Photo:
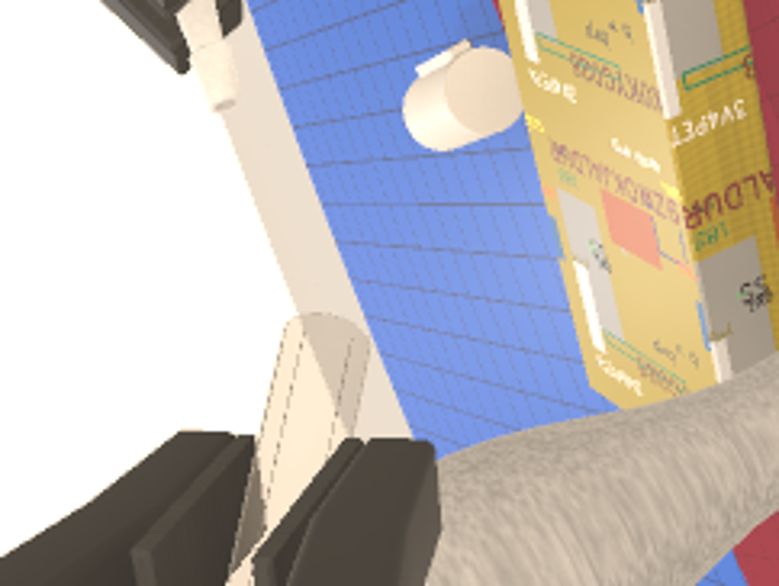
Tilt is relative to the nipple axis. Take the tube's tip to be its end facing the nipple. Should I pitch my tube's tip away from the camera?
No.

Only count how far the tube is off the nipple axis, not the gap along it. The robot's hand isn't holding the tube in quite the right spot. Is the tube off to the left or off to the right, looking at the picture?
It's off to the right.

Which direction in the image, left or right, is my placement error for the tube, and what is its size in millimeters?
Right, 2.2 mm

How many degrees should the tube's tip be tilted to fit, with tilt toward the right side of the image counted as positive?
-28°

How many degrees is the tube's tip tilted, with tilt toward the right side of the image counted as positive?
28°
